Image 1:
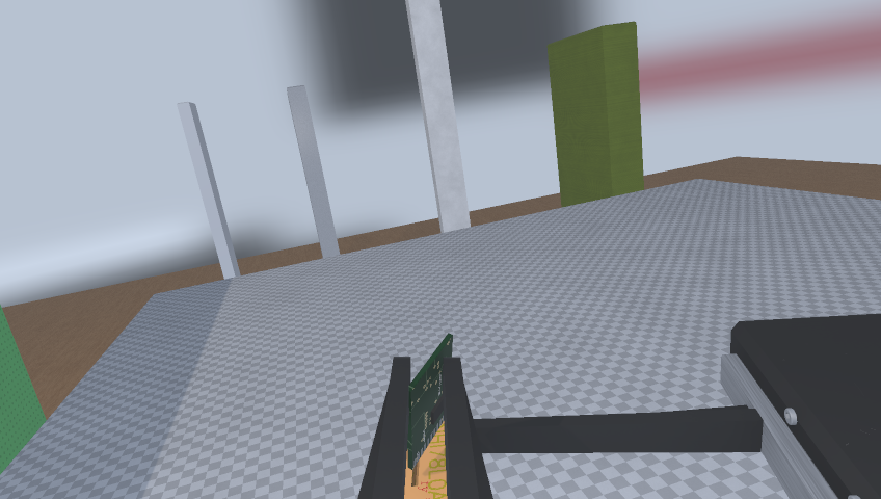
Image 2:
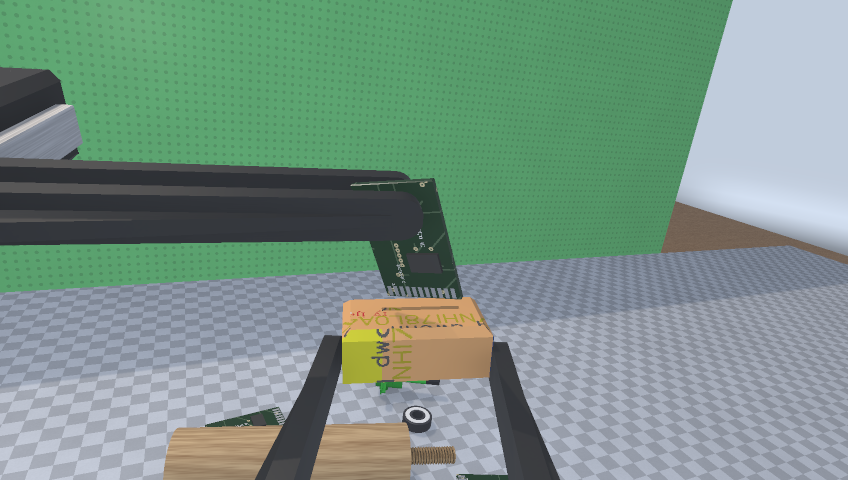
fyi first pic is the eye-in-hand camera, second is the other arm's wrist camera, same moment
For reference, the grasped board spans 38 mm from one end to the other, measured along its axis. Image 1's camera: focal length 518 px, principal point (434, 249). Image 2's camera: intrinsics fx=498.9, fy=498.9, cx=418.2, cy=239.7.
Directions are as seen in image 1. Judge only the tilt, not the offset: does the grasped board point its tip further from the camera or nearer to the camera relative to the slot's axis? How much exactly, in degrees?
Further, 18.4 deg
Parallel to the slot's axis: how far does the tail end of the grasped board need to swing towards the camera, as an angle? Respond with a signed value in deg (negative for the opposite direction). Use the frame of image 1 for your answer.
-18.4
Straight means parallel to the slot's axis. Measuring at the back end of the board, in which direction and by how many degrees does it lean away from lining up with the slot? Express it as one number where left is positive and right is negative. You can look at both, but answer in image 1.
-6.3°
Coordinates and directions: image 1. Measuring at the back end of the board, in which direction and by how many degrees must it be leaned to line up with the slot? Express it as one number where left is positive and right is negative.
+6.3°
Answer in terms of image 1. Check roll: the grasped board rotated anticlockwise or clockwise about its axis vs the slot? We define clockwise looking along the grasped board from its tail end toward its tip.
Clockwise
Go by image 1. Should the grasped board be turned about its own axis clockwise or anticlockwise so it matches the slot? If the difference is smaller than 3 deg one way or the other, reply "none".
Anticlockwise
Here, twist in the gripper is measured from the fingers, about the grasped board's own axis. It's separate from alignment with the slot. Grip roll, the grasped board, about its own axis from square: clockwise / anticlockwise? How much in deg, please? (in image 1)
Clockwise, 29.7 deg
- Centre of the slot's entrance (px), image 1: (416, 457)
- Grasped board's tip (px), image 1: (429, 439)
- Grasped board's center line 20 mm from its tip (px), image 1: (430, 400)
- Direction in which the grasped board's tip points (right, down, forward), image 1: [-0.02, 0.80, 0.60]
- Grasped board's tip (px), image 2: (424, 296)
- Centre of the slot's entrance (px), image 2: (420, 308)
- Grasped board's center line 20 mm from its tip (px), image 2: (407, 239)
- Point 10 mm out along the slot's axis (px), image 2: (422, 278)
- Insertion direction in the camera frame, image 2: [-0.04, 0.94, 0.33]
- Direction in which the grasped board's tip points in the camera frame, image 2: [0.23, 0.83, 0.50]
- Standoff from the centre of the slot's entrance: 6.6 mm
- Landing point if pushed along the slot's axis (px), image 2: (423, 316)
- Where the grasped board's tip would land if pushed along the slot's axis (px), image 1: (432, 455)
